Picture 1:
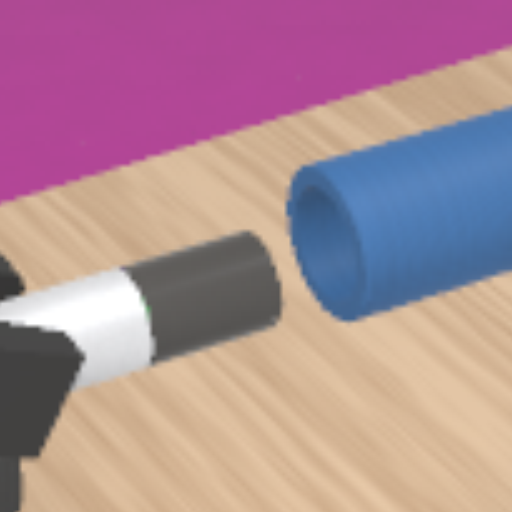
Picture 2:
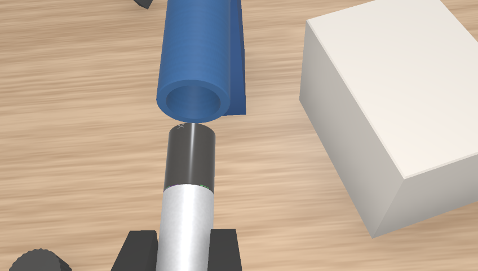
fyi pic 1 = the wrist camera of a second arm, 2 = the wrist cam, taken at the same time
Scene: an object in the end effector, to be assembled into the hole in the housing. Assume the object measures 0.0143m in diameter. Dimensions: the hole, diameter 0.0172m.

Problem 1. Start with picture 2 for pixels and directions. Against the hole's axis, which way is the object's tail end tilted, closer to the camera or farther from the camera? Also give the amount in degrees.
0°
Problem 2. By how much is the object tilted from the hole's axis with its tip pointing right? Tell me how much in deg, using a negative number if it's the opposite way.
0
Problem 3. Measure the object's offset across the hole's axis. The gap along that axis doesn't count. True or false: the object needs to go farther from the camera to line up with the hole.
False
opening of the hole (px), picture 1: (325, 244)
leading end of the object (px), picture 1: (260, 278)
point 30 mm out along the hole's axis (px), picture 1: (134, 302)
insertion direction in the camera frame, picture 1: [0.88, -0.26, 0.40]
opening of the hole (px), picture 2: (193, 102)
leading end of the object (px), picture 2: (192, 135)
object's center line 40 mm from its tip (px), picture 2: (184, 265)
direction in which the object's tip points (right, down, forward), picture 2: [0.00, -0.84, 0.55]
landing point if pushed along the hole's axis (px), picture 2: (193, 107)
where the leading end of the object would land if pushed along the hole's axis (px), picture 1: (324, 258)
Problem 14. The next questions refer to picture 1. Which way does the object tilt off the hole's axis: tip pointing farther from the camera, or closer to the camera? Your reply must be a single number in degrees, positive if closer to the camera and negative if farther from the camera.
0
